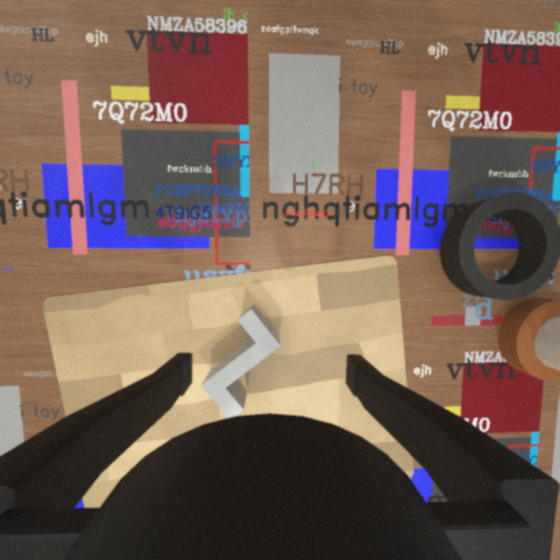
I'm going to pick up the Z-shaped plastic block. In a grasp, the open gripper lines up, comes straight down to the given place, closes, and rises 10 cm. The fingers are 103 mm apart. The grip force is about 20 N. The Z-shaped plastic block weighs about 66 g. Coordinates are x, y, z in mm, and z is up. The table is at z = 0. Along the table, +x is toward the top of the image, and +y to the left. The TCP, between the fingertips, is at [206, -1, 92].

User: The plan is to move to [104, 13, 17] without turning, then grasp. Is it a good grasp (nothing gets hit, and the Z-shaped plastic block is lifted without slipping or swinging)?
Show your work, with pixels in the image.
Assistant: Open fingertips: [209, 427] and [306, 427]
Their height above the table: 17 mm
Way in: clear.
Between the pads: nothing. They close 8 mm to the side of it.
Answer: No.

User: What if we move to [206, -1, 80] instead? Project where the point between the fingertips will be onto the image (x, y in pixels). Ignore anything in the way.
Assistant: [270, 360]

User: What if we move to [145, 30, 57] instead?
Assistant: [235, 417]

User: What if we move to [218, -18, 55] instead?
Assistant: [290, 333]

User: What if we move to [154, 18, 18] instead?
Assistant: [253, 382]
